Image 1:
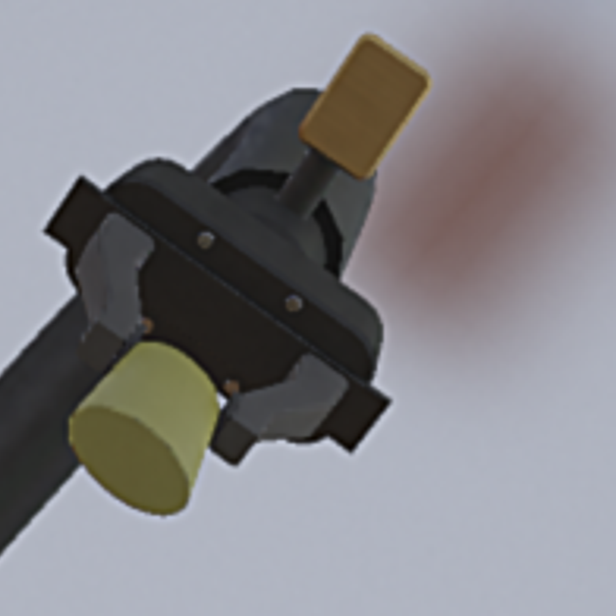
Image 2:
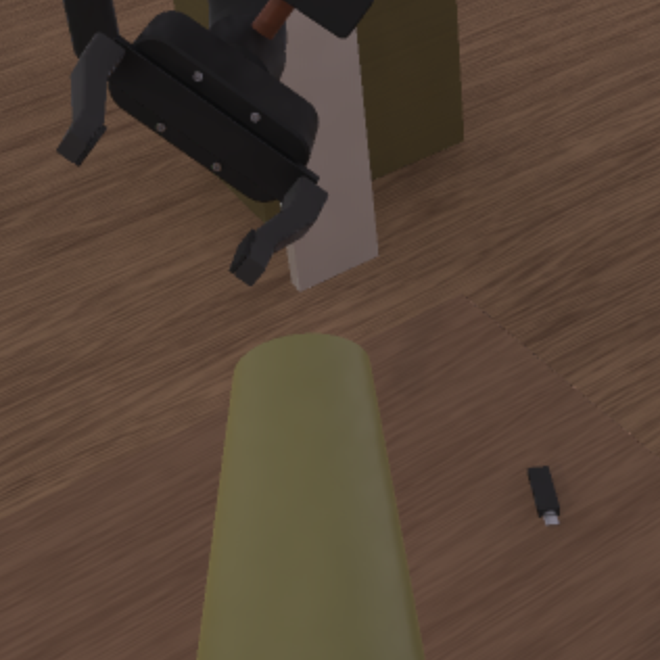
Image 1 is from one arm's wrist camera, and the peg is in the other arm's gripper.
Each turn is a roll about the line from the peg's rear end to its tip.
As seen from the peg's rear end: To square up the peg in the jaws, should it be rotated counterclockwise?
no
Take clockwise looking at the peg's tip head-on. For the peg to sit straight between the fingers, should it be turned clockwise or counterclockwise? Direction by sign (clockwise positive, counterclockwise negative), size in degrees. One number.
-6
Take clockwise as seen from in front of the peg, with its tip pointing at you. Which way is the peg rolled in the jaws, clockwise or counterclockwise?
clockwise
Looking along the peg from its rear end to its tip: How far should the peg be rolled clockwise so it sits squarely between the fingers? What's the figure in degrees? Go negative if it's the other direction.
6
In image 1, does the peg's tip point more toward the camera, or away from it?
toward
